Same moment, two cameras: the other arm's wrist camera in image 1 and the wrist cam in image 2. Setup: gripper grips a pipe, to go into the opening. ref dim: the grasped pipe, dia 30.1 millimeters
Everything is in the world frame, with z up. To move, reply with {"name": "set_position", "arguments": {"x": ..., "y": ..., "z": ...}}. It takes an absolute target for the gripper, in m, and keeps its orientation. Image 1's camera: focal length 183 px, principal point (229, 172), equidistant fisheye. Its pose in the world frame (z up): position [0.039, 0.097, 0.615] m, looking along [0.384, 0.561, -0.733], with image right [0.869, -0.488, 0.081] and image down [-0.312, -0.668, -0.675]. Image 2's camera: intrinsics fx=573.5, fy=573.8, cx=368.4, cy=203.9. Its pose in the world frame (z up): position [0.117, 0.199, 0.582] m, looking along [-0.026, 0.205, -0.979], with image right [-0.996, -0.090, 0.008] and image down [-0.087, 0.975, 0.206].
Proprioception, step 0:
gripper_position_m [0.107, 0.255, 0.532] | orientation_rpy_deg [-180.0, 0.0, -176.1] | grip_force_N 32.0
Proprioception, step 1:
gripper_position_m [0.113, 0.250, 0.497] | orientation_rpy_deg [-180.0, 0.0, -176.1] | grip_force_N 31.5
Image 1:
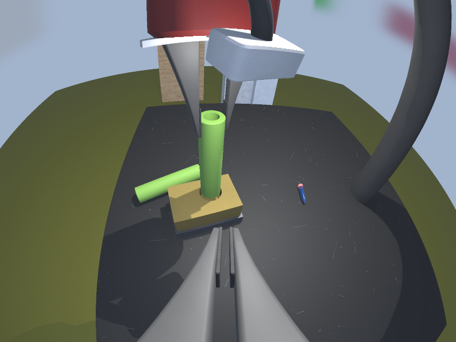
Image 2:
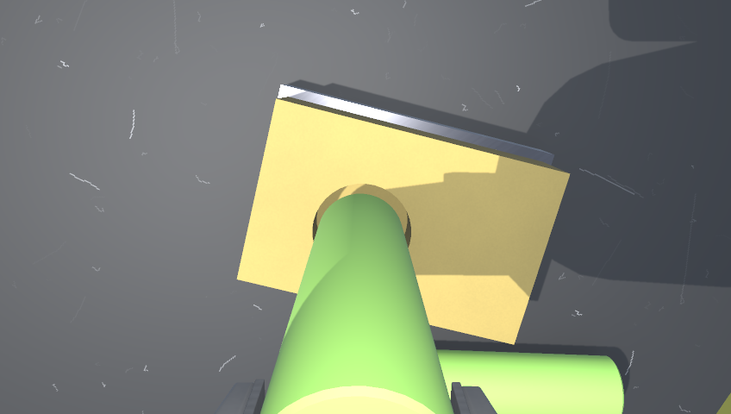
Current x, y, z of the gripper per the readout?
[0.113, 0.250, 0.497]

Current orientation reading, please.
[-180.0, 0.0, -176.1]

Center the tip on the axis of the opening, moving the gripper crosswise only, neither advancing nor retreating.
{"name": "set_position", "arguments": {"x": 0.113, "y": 0.249, "z": 0.497}}
